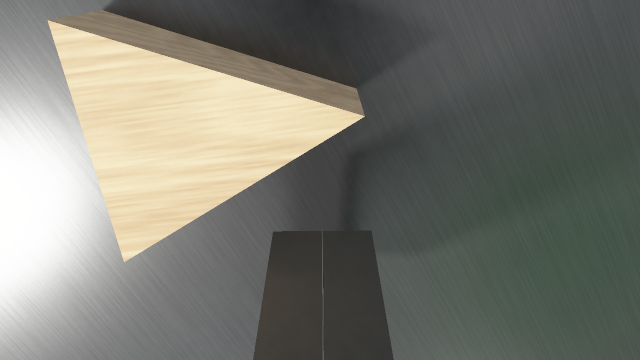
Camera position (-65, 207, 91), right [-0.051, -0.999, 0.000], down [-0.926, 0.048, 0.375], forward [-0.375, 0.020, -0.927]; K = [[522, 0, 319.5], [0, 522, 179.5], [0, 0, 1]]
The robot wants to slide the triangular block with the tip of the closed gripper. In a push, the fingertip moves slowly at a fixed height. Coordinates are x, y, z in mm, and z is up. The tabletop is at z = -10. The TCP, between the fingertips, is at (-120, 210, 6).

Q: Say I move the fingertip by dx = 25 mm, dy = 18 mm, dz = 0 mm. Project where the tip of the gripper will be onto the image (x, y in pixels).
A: (210, 161)

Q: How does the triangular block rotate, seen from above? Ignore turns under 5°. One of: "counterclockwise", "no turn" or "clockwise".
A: no turn

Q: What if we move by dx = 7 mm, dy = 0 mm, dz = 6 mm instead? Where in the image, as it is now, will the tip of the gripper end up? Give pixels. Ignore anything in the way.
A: (320, 262)

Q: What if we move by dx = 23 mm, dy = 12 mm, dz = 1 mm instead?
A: (246, 173)
